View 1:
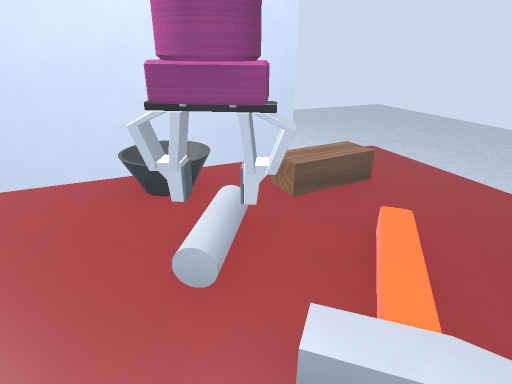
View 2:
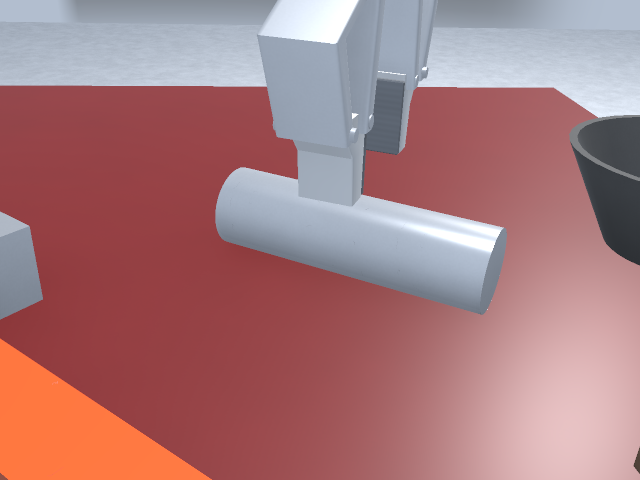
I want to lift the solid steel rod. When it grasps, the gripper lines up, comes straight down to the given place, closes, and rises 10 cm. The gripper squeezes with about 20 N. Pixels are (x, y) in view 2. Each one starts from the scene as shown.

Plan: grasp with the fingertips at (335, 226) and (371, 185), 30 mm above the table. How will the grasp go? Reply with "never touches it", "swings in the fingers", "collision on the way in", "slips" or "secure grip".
slips

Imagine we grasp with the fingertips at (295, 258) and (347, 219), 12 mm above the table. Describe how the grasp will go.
It's held firmly, and lifts cleanly.

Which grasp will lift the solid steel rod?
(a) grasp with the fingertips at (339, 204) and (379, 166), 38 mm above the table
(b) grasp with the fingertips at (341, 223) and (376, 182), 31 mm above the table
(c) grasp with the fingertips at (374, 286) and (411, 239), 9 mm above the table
(c)

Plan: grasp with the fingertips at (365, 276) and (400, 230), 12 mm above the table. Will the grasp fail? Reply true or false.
false
